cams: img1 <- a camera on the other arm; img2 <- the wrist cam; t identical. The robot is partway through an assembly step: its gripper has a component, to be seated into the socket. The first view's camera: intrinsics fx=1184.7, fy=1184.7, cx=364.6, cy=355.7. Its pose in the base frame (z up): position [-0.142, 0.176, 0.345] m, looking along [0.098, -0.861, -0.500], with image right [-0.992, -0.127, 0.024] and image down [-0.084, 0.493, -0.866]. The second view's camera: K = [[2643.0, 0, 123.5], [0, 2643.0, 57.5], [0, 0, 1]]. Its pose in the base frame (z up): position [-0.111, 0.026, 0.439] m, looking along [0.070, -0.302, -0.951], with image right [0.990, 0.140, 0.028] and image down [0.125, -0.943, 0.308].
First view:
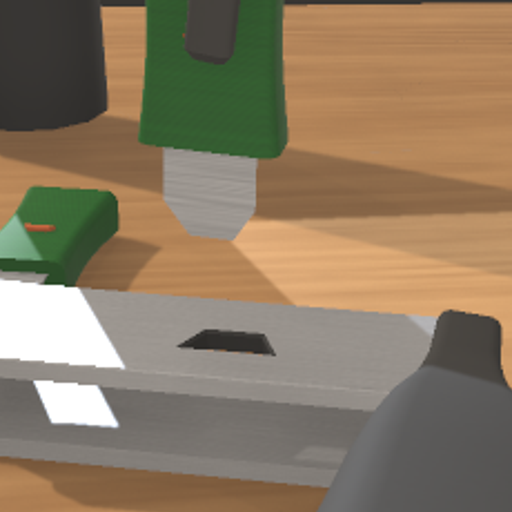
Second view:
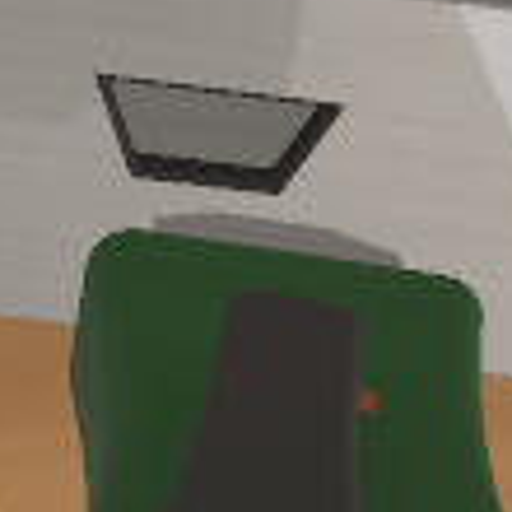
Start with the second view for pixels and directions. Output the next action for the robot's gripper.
Tilt the component's rear end 3 degrees right, pivoting on its leading end. Shift the component 3 mm left. Then guide it straight in.
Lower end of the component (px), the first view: [213, 234]
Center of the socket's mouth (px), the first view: [230, 341]
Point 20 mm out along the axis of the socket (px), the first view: [227, 260]
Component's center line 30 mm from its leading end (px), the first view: [214, 97]
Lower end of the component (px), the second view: [266, 239]
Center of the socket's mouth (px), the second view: [212, 137]
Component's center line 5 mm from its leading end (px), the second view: [268, 263]
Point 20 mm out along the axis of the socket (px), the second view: [227, 218]
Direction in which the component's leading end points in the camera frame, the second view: [0.02, -0.31, 0.95]
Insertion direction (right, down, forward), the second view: [-0.03, -0.31, 0.95]
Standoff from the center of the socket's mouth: 26 mm
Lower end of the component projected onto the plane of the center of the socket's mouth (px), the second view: [242, 130]
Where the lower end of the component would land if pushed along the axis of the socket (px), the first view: [218, 342]
